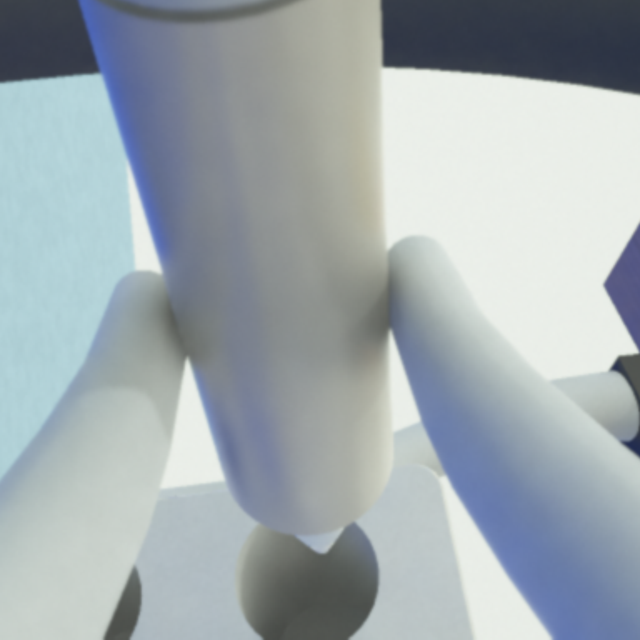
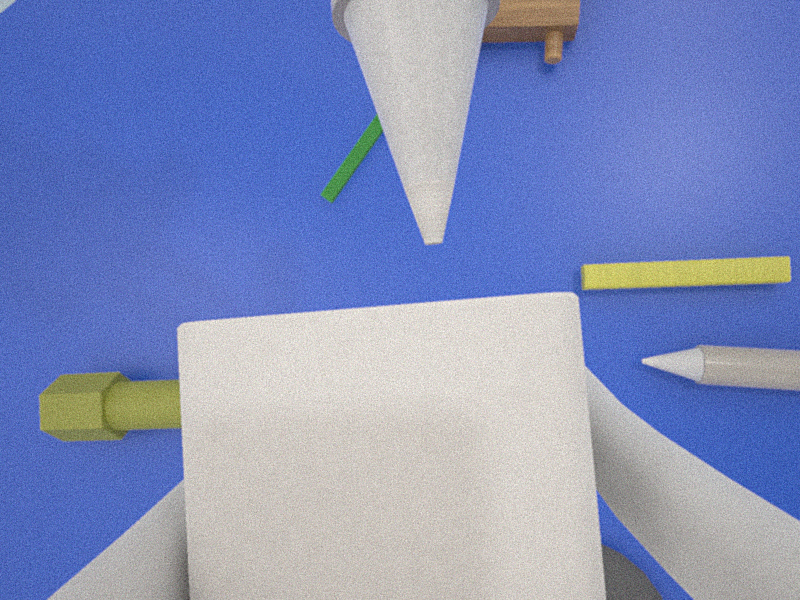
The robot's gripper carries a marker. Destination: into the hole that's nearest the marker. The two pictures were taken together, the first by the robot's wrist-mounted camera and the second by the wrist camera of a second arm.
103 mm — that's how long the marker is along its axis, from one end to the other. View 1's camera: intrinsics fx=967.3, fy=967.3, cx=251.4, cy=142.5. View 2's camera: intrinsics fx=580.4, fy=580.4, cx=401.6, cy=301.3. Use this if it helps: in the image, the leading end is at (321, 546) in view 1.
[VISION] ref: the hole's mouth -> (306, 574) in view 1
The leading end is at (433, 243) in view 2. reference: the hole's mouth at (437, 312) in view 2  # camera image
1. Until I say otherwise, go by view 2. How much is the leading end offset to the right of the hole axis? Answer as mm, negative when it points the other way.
0
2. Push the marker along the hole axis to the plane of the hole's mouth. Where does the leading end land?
(438, 310)
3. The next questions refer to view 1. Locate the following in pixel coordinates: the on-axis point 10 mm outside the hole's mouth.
(296, 544)
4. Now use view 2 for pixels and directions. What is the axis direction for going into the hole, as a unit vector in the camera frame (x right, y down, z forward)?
[0.07, 1.00, -0.06]
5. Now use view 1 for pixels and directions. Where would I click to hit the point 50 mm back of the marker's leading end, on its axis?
(285, 324)
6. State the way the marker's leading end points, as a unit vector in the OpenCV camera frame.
[0.12, 0.70, 0.70]
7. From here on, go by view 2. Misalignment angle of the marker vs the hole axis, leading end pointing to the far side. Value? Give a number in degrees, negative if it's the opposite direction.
2
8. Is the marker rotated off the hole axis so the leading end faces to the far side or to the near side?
Far side
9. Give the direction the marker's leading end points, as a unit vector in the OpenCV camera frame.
[0.08, 1.00, -0.03]
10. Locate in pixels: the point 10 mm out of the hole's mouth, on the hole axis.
(431, 227)
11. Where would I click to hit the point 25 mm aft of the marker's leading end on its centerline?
(416, 23)
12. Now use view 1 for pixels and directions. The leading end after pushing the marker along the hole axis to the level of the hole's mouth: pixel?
(327, 568)
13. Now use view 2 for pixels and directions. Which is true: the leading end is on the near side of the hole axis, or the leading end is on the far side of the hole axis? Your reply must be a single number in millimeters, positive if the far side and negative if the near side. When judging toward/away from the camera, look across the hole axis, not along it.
-3
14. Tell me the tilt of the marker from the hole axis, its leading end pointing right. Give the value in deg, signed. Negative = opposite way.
0
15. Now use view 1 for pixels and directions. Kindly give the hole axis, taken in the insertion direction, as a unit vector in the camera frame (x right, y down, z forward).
[0.16, 0.69, 0.70]
